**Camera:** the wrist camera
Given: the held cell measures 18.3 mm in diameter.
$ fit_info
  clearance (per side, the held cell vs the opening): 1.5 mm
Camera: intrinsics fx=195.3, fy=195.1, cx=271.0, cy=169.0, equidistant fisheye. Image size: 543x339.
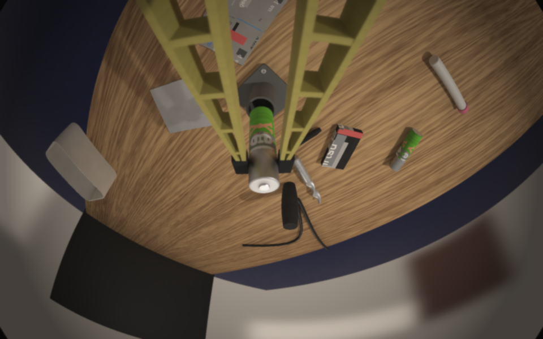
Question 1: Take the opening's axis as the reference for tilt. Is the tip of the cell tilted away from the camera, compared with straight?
No

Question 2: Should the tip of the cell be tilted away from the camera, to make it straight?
Yes

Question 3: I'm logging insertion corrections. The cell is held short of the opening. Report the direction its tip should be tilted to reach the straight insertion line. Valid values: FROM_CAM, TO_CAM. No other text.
FROM_CAM

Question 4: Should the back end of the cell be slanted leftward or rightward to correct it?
It should be slanted leftward.

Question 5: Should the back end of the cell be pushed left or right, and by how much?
Left, 7°

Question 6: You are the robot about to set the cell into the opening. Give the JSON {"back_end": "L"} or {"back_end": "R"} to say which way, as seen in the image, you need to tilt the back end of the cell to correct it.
{"back_end": "L"}
